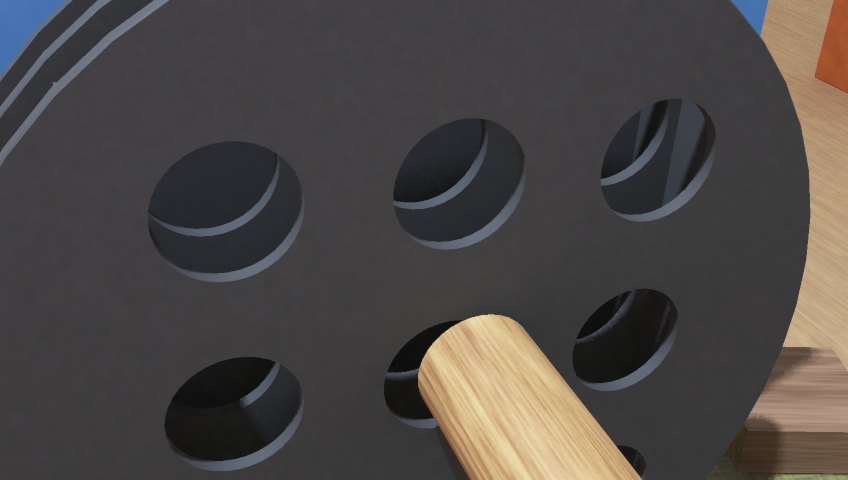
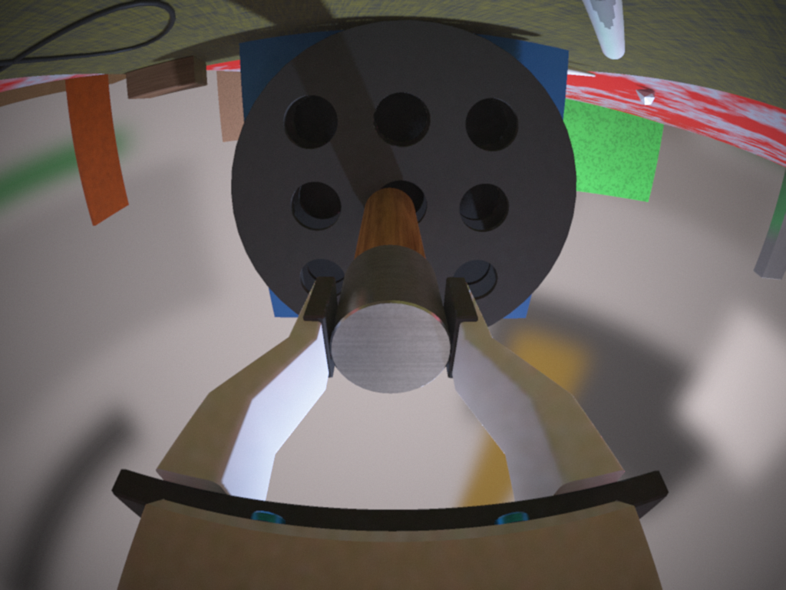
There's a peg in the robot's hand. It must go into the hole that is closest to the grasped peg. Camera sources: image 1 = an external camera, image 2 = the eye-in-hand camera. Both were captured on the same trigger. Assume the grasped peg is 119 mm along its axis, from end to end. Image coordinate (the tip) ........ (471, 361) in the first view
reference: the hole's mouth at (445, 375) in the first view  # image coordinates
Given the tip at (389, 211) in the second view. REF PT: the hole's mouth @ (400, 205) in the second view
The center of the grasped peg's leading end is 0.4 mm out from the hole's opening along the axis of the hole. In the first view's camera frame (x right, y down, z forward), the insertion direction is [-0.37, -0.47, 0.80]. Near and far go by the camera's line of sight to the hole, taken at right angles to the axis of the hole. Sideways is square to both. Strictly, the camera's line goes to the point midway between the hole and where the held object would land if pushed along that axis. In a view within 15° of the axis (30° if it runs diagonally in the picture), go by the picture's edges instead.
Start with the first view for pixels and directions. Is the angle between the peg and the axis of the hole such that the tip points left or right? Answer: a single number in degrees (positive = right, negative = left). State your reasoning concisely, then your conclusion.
Tip at (471, 361)
30 mm back along its center line: (529, 446)
If it were straight, that would be at (531, 443)
The difference has a component of 2.7 px left
At about 4.88 px/mm, that's 2.7 / 4.88 = 0.6 mm
Its back end leans asin(0.6 / 30) = 1° that way, so its tip points right
=> 1
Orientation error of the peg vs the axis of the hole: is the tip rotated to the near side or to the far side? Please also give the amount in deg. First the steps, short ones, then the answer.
If it were straight, the peg would be seen about 43° from end-on
It's seen about 44° from end-on
Its back end leans 44 - 43 = 1° to the far side, so its tip points to the near side
=> near side, 1°
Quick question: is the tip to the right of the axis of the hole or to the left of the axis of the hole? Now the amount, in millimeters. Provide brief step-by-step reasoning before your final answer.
Tip at (471, 361), hole at (445, 375)
Gap along the axis ≈ 0.4 mm
Pushed straight in, it lands at (471, 360)
Its miss has a component of 30.1 px right
Scale that way ≈ 4.38 px/mm
Offset = 30.1 / 4.38 = 6.9 mm
=> right, 6.9 mm
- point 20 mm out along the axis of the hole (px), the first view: (481, 429)
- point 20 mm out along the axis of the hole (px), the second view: (401, 218)
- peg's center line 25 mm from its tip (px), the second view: (389, 226)
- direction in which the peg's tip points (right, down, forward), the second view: [-0.01, -0.52, 0.85]
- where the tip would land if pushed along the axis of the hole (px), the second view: (389, 210)
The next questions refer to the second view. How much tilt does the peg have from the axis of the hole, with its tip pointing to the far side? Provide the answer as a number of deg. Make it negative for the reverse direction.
1
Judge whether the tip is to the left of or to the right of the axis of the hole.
left
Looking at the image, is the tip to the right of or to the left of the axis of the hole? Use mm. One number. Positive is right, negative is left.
-6.3
